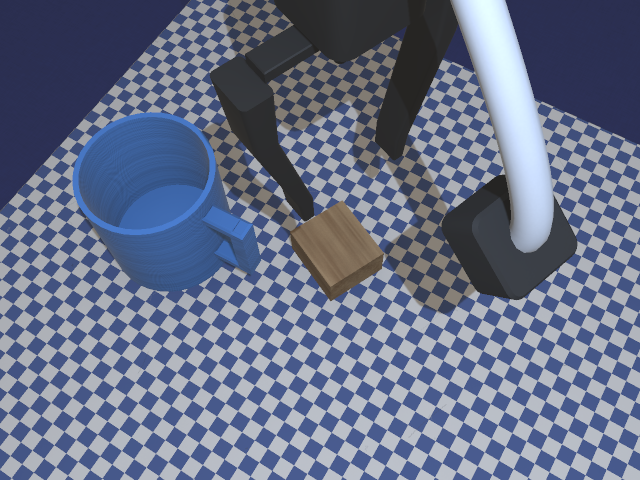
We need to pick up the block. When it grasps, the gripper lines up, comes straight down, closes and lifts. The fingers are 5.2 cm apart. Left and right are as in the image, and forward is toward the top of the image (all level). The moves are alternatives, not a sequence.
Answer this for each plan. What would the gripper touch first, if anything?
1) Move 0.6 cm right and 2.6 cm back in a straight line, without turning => Nothing
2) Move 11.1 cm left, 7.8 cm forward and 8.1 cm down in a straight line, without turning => The mug
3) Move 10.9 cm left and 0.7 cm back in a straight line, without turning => Nothing
